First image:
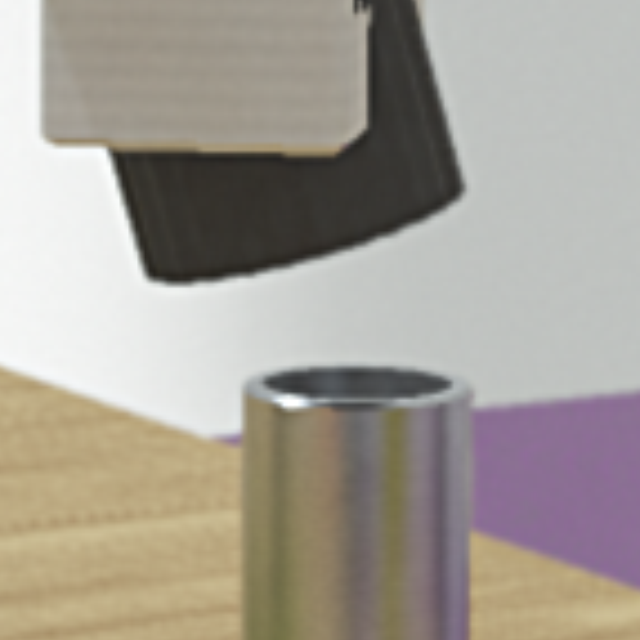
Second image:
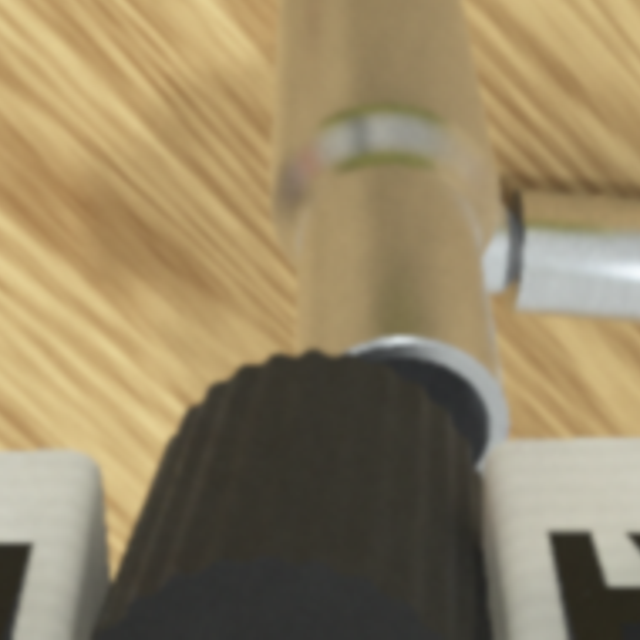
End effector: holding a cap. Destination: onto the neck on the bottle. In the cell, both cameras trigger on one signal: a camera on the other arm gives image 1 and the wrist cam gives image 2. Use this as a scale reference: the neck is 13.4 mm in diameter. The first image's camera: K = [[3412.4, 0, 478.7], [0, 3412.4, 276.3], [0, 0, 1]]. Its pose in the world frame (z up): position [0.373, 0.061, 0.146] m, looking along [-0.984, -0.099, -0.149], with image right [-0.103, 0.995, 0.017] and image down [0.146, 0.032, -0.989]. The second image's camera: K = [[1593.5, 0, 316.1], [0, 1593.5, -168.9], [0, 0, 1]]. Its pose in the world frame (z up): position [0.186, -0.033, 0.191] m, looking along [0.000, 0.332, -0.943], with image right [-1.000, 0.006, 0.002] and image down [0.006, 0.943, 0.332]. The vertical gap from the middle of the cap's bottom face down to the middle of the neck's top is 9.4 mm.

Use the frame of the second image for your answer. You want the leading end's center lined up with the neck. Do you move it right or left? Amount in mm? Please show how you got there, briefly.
Leading end at (319, 512), neck at (401, 430)
Gap along the axis ≈ 9.4 mm
Pushed straight on, it lands at (318, 399)
Its miss has a component of 81.5 px left
Scale that way ≈ 16.24 px/mm
Offset = 81.5 / 16.24 = 5.0 mm
=> Right, 5.0 mm
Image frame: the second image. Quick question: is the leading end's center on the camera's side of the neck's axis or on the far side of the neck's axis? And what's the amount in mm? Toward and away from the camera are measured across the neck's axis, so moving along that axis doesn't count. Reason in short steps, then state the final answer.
The second image: leading end at (319, 512), neck at (401, 430)
The first image: leading end at (305, 232), neck at (357, 382)
Let g be the gap along the axis, d the offset away from the second image's camera, and s the offset to the right in the second image
s ≈ -5.0 mm
In the second image it looks 4.0 mm out along the axis: 0.64 g + 0.76 d + 0.03 s = 4.0
In the first image it looks 8.4 mm out along the axis: 0.98 g - 0.02 d + 0.18 s = 8.4
Solving: g = 9.4 mm, d = -2.5 mm
=> Camera's side, 2.5 mm
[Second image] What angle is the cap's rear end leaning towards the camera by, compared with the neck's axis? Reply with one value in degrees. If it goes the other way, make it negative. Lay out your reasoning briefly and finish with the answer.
If it were straight, the cap would be seen about 43° from end-on
It's seen about 28° from end-on
Its rear end leans 43 - 28 = 15° towards the camera, so its leading end points away from the camera
=> 15
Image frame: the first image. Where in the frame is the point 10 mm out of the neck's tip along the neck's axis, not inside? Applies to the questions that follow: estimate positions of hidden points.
(359, 210)
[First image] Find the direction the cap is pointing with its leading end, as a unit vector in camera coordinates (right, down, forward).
[0.26, 0.95, 0.20]
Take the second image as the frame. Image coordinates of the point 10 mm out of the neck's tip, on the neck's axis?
(411, 553)
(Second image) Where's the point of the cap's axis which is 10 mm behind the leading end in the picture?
(302, 611)
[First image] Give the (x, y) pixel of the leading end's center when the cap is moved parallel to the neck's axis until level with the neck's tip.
(303, 397)
